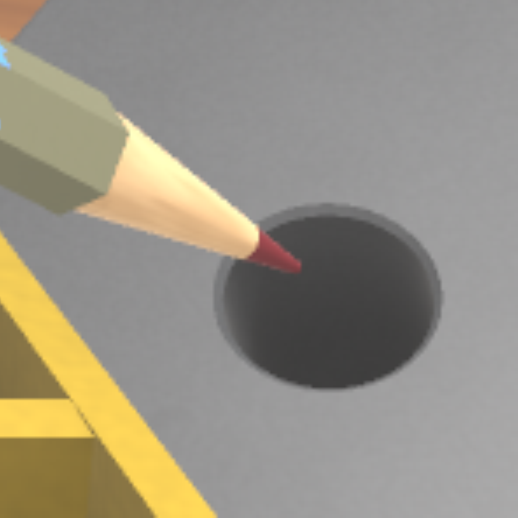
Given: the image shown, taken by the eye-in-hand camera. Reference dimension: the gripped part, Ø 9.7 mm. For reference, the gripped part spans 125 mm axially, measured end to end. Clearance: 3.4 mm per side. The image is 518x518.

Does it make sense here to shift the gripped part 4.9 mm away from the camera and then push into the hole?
Not yet. Swing the gripped part's top 35 deg right, pivoting on its bottom. Then make that move, and push it straight in.
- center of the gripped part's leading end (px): (296, 267)
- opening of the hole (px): (325, 294)
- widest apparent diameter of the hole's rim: 211 px
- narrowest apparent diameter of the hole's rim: 172 px
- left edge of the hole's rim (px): (223, 311)
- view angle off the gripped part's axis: 48 deg
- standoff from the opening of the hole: 10.9 mm
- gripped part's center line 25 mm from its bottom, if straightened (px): (241, 60)
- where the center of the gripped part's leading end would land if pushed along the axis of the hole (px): (317, 349)
